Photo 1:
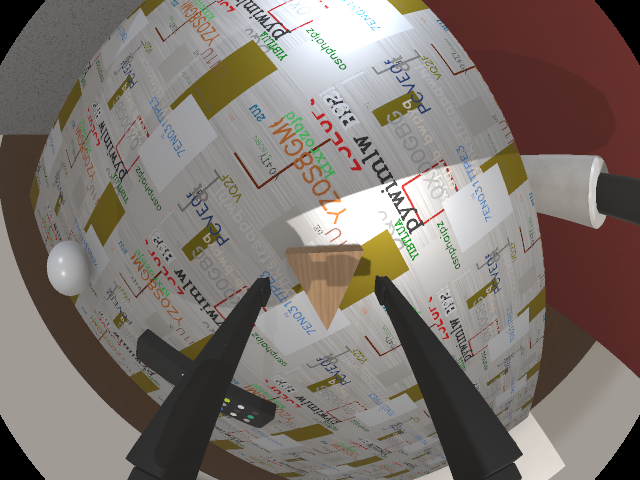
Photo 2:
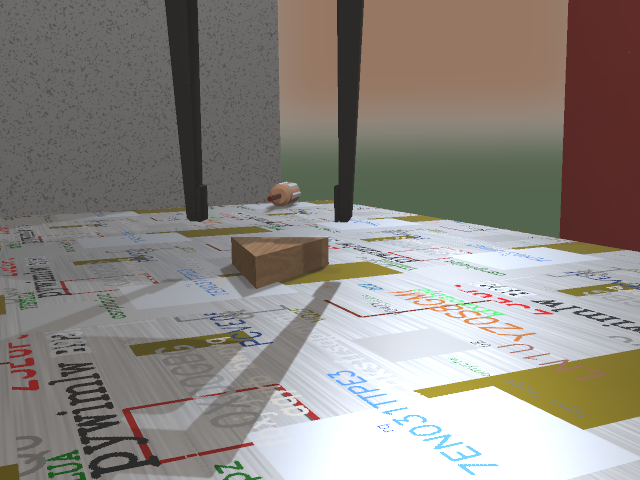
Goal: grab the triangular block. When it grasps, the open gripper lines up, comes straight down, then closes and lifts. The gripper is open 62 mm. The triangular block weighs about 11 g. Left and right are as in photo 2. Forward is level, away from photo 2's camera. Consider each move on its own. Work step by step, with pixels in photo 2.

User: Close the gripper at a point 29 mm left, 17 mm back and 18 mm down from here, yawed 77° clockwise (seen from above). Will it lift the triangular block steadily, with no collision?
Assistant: Open fingertips: (205, 254) and (195, 279)
Their height above the table: 6 mm
Way in: clear.
Between the pads: nothing. They close 8 mm to the side of it.
Answer: No.

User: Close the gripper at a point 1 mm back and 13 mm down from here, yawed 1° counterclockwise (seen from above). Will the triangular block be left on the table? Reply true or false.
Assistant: Open fingertips: (206, 248) and (336, 249)
Their height above the table: 10 mm
Way in: clear.
The fingers overlap it by 3 mm from their tips.
Width at the pads: 37 mm
Once gripped, the pads press on it about 20° from head-on.
Weight: about 11 g
Center of mass: (272, 257), 2 mm horizontally from the middle of where it's gripped
The pads can hold that.
Answer: false

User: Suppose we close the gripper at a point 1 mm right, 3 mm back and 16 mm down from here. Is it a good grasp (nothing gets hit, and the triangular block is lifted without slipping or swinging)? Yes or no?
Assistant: Open fingertips: (207, 256) and (338, 257)
Their height above the table: 7 mm
Way in: clear.
The fingers overlap it by 7 mm from their tips.
Width at the pads: 35 mm
Once gripped, the pads press on it about 20° from head-on.
Weight: about 11 g
Center of mass: (272, 257), 0 mm horizontally from the middle of where it's gripped
The pads can hold that.
Answer: Yes

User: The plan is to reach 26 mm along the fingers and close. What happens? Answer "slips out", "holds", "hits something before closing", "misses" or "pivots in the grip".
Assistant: Open fingertips: (206, 274) and (336, 276)
Their height above the table: -3 mm
Way in: a finger hits the table at (338, 274).
Answer: hits something before closing

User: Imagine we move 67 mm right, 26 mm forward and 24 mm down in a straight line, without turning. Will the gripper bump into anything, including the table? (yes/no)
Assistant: Path of the gripper's tip: (269, 220) to (407, 259)
Height above the table: 23 mm to 0 mm
After 33 mm, a finger hits the triangular block at (263, 239).
Answer: yes

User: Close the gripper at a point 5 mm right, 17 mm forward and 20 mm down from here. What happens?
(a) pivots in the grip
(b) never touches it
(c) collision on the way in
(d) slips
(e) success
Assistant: Open fingertips: (221, 256) and (345, 258)
Their height above the table: 3 mm
Way in: clear.
The fingers overlap it by 10 mm from their tips.
Width at the pads: 47 mm
Once gripped, the pads press on it head-on.
Weight: about 11 g
Center of mass: (272, 257), 19 mm horizontally from the middle of where it's gripped
The pads can hold that.
Answer: e
